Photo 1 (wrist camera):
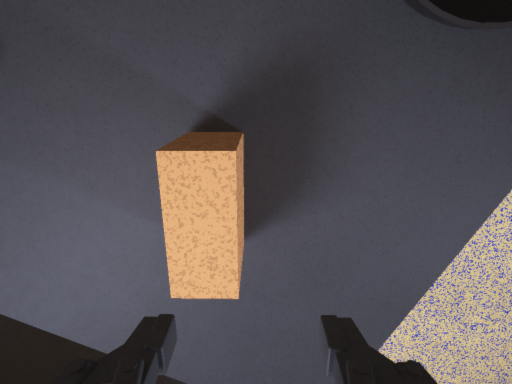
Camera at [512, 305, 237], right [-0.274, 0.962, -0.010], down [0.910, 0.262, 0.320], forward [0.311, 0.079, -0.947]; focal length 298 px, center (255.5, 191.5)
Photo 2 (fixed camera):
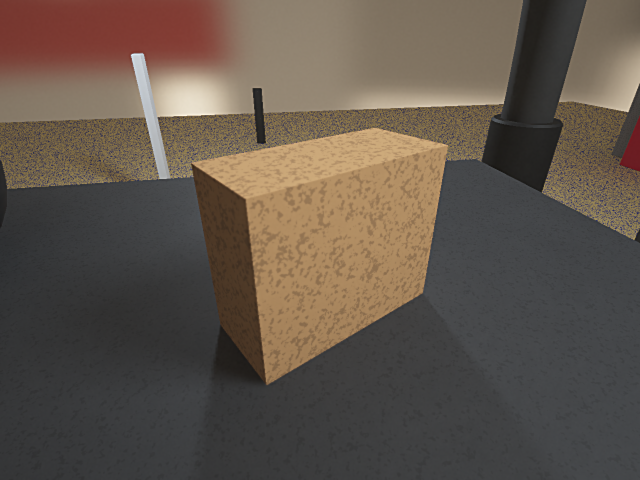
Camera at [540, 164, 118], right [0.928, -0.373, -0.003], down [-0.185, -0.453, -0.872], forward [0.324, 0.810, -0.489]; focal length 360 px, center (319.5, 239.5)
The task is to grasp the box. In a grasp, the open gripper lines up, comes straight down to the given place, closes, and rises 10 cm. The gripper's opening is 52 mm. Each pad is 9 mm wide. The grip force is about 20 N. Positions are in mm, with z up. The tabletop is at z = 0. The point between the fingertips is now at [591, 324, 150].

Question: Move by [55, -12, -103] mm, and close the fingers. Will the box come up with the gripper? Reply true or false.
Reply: false

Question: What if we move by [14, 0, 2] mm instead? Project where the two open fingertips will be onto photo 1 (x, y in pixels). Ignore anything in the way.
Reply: [167, 361] and [307, 362]

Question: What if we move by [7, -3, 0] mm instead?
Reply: [165, 338] and [305, 339]

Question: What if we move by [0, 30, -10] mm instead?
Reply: [255, 326] and [384, 326]

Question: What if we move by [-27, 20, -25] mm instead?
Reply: [250, 244] and [373, 245]
